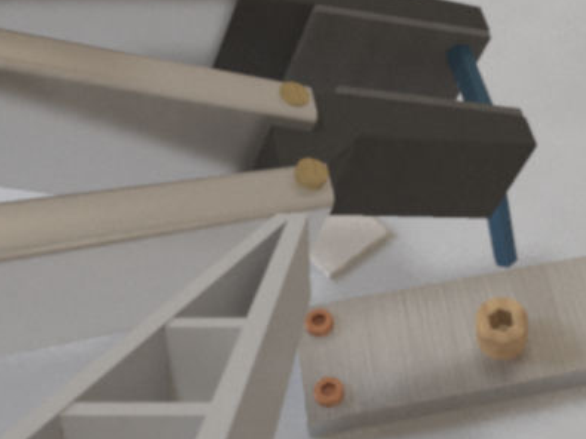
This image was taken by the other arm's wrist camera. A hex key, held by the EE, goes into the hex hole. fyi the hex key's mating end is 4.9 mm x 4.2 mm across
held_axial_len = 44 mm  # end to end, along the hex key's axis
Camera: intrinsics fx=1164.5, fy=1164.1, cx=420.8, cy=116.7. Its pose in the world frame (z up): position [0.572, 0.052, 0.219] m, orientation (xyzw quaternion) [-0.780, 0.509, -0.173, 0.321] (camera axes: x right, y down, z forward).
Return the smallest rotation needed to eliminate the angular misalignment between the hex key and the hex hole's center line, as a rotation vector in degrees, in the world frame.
[6, 1, 0]
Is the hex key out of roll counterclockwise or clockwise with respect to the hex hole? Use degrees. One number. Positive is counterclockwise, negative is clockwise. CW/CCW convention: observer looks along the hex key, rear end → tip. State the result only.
3
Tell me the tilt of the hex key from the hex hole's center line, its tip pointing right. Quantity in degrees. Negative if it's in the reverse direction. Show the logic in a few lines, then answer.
Tip at (505, 259)
30 mm back along its center line: (488, 156)
If it were straight, that would be at (505, 158)
The difference has a component of 16.6 px left
At about 5.74 px/mm, that's 16.6 / 5.74 = 2.9 mm
Its rear end leans asin(2.9 / 30) = 6° that way, so its tip points right
=> 6
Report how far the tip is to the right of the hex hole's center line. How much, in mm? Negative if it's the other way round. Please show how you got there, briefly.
Tip at (505, 259), hex hole at (501, 319)
Gap along the axis ≈ 20.9 mm
Pushed straight in, it lands at (506, 318)
Its miss has a component of 4.4 px right
Scale that way ≈ 4.86 px/mm
Offset = 4.4 / 4.86 = 0.9 mm
=> 0.9
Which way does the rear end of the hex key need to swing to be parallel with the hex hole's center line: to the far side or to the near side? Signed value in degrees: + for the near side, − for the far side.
1
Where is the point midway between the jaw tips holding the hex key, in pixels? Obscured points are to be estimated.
(484, 109)
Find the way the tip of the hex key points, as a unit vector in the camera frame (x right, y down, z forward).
[0.15, 0.69, 0.71]
